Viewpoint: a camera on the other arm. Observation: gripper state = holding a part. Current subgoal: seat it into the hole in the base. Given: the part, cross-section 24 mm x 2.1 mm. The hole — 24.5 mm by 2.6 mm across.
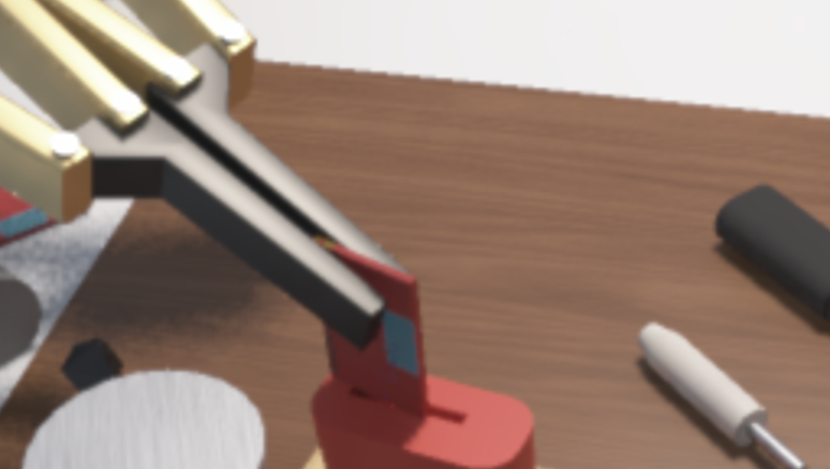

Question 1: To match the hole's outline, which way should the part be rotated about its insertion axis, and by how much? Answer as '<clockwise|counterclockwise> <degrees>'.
counterclockwise 13
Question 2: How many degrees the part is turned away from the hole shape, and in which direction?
13° clockwise
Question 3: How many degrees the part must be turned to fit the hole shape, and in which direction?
13° counterclockwise
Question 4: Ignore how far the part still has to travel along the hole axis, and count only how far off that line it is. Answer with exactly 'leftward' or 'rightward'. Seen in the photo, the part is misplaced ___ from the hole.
leftward
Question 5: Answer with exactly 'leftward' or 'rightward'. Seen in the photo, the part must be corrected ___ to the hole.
rightward
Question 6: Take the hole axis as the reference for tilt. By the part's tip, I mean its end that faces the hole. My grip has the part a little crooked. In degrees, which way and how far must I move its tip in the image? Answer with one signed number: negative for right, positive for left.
-3°
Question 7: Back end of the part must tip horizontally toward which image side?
Left
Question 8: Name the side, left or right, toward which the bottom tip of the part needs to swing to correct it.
right
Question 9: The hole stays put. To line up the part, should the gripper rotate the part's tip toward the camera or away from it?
Rotate the tip 5° away from the camera.
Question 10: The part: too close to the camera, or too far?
Too far
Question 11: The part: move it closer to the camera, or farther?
Closer
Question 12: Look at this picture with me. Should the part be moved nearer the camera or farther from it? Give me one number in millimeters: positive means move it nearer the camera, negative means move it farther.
+3.0 mm
